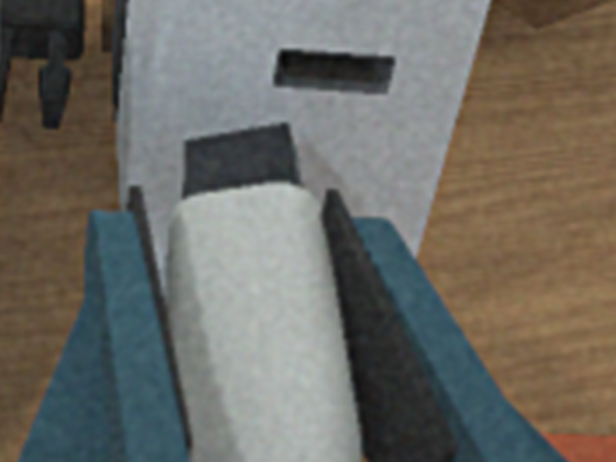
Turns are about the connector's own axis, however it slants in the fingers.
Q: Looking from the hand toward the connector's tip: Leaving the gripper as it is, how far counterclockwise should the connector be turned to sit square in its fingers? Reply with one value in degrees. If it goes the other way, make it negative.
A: -22

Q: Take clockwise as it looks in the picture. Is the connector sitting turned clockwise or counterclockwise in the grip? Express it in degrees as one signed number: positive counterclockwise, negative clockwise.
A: 22
